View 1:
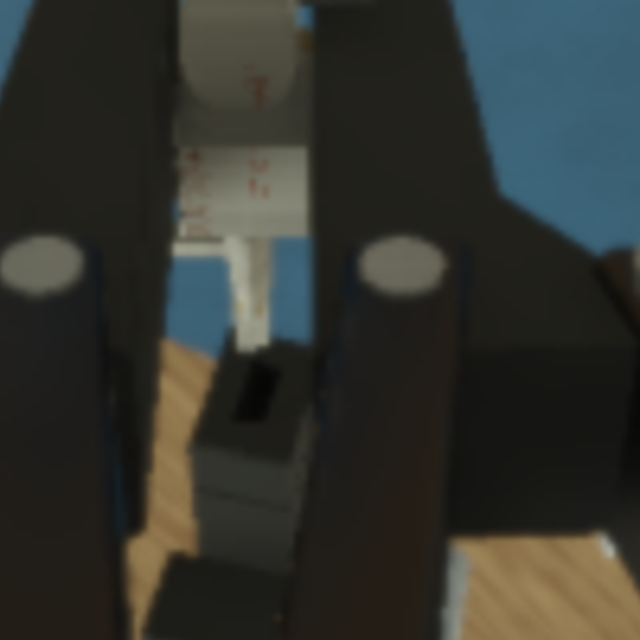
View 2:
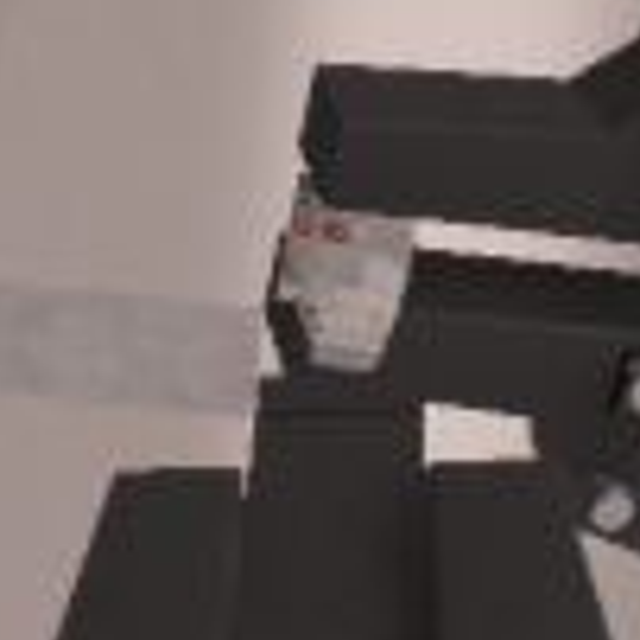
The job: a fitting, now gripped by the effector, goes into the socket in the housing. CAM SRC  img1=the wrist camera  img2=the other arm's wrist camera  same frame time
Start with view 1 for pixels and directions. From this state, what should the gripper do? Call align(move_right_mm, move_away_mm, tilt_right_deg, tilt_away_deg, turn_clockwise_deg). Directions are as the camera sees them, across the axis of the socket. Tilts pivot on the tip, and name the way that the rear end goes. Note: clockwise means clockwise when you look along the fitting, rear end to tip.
align(0.1, -0.1, 0, 0, 14)
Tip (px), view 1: (253, 321)
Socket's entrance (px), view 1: (257, 393)
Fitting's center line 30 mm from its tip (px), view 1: (242, 71)
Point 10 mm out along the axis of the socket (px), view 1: (254, 326)
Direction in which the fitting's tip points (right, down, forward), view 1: [0.03, 0.77, 0.64]
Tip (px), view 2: (343, 357)
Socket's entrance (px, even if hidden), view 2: (342, 417)
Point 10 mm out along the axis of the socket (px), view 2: (343, 360)
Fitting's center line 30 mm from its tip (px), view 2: (347, 219)
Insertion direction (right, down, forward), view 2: [0.01, 0.44, -0.90]
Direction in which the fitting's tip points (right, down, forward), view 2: [0.01, 0.44, -0.90]
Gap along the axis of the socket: 10.5 mm
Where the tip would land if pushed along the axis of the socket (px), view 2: (341, 416)
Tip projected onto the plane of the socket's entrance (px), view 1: (256, 392)
